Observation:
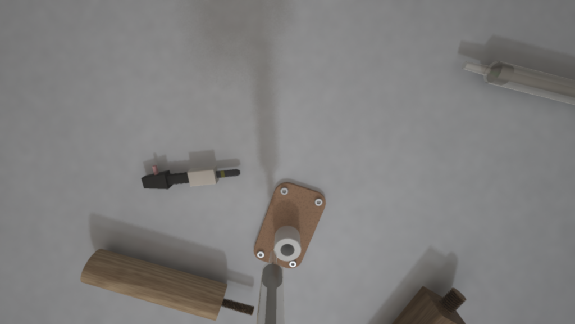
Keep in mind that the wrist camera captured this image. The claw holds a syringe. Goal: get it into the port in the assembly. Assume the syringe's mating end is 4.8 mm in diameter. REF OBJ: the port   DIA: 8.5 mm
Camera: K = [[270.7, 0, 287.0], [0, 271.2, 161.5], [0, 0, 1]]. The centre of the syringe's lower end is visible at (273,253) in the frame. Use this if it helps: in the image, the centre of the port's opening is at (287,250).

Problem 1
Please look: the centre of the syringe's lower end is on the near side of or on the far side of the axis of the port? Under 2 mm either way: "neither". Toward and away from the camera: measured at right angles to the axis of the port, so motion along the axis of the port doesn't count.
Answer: neither

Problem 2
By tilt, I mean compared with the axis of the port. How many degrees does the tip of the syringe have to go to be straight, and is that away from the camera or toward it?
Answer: 4°, toward the camera

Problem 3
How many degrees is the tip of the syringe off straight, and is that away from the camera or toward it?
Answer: 4°, away from the camera

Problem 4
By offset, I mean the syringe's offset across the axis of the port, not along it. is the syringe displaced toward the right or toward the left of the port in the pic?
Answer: toward the left

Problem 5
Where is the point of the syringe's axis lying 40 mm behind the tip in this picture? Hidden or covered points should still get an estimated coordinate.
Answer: (271,304)

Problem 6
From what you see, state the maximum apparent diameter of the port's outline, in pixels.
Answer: 14 px

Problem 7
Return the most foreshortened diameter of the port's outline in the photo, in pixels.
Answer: 12 px

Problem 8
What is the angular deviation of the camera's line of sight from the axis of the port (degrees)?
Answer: 35°

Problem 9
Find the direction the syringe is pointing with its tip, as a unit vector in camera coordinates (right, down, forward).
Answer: [-0.03, -0.23, 0.97]

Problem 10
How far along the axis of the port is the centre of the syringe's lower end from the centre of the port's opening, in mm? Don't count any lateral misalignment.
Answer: 4.3 mm

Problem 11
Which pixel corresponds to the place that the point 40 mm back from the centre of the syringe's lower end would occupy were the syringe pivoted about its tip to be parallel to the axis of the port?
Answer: (269,309)

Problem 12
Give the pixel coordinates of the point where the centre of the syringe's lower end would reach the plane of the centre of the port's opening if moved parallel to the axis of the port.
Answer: (273,249)
